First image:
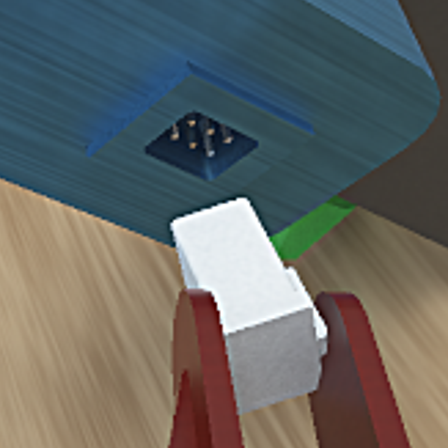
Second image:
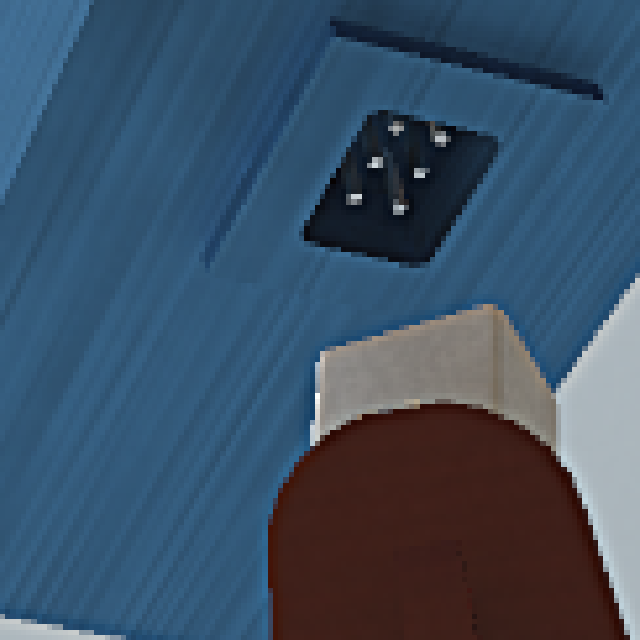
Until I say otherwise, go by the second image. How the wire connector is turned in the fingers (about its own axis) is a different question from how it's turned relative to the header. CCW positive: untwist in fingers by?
-16°
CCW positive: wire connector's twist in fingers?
+16°
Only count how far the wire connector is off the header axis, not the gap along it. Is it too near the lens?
No
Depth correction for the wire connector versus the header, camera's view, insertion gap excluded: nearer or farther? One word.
nearer
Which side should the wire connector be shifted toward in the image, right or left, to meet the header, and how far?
Right, 0.9 mm
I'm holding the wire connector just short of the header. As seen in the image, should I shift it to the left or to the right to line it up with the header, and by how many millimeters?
To the right, 0.9 mm
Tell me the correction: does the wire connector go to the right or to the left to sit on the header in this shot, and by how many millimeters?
To the right, 0.9 millimeters
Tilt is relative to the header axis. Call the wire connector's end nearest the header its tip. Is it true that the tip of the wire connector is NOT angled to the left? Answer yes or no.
yes
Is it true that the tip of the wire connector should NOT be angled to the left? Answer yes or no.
no
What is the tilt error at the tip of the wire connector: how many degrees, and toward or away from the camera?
7° away from the camera
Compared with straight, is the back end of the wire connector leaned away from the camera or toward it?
Toward the camera
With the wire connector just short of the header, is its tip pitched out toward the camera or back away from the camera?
Back away from the camera
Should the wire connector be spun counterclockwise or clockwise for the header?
Counterclockwise
